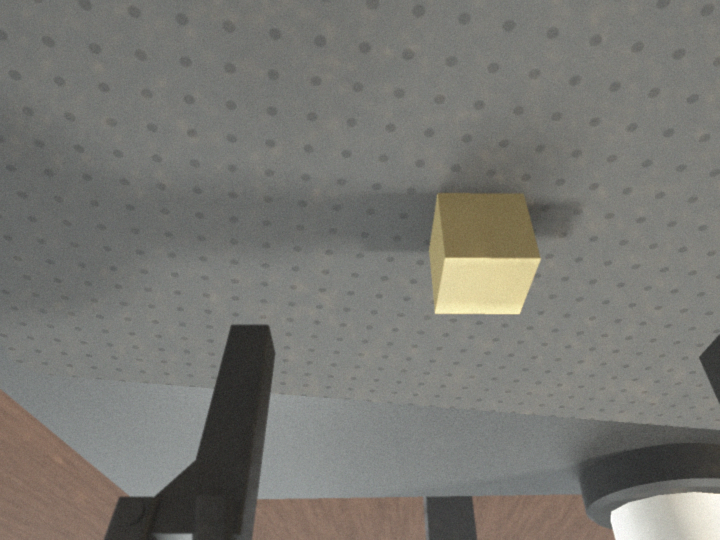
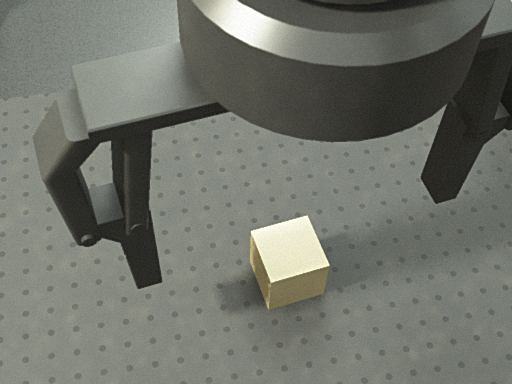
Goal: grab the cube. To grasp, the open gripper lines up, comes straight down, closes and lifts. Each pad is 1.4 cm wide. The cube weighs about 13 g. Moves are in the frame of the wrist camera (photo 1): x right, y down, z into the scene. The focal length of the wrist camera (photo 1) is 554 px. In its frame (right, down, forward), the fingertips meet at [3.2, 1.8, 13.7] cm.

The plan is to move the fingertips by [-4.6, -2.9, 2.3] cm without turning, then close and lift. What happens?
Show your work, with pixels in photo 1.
Open fingertips: [125, 229] and [499, 232]
Their height above the table: 0.6 cm
Way in: a finger hits the cube at [515, 264].
Answer: A finger hits the cube on the way in.
